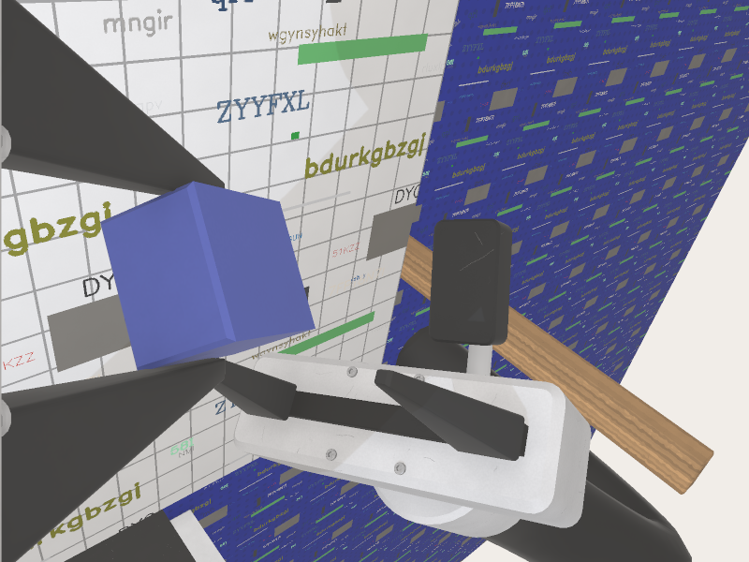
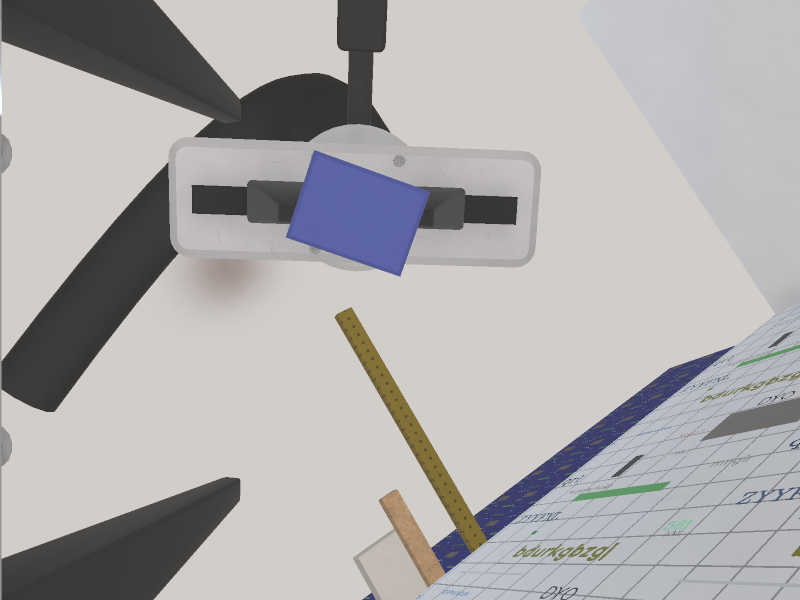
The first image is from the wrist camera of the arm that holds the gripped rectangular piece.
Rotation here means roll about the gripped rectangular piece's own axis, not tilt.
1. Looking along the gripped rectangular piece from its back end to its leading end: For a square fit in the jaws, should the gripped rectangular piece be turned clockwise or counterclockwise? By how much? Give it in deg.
17° clockwise

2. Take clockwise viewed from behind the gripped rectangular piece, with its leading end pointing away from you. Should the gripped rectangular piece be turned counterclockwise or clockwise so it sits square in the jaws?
clockwise
